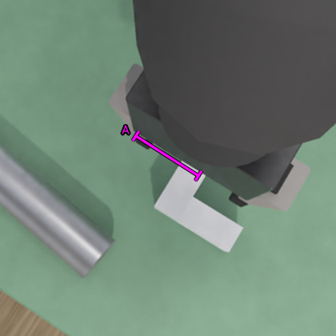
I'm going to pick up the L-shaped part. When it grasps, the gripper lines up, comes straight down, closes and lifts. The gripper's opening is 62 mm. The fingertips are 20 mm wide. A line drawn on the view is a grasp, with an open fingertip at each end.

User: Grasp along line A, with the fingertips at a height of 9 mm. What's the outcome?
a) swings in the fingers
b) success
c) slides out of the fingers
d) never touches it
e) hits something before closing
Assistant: e
